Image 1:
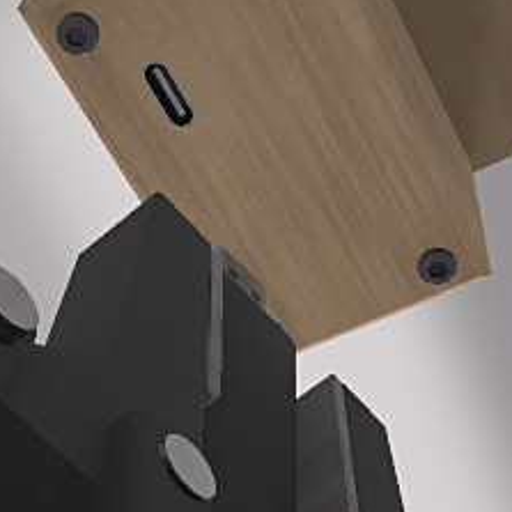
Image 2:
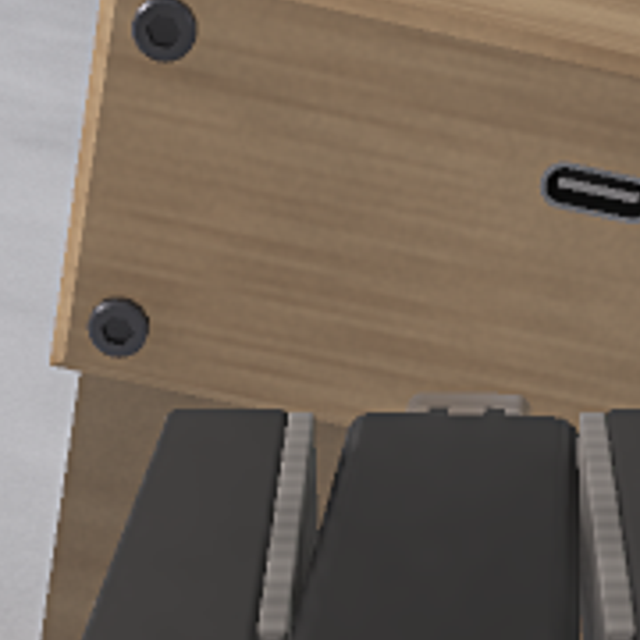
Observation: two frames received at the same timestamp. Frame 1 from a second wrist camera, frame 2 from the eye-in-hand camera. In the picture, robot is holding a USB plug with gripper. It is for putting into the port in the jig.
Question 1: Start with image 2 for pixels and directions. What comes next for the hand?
Tilt the USB plug's rear end 3° to the right, pivoting on its tip. Twist it 12° clockwise, as seen from its rear end. Move the USB plug 11 mm to the right and 4 mm toward the viewer. Then push it straight in.
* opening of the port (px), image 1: [168, 94]
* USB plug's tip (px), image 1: [236, 273]
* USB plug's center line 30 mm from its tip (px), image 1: [222, 473]
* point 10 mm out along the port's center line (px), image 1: [159, 130]
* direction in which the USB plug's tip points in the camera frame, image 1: [0.04, -0.61, 0.79]
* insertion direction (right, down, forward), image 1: [0.07, -0.57, 0.82]
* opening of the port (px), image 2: [598, 193]
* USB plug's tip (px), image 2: [469, 409]
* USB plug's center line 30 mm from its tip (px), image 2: [439, 624]
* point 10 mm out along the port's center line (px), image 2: [606, 230]
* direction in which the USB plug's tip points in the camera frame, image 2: [0.06, -0.42, 0.90]
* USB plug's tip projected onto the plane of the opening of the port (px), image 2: [470, 251]
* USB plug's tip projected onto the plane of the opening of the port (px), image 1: [254, 132]
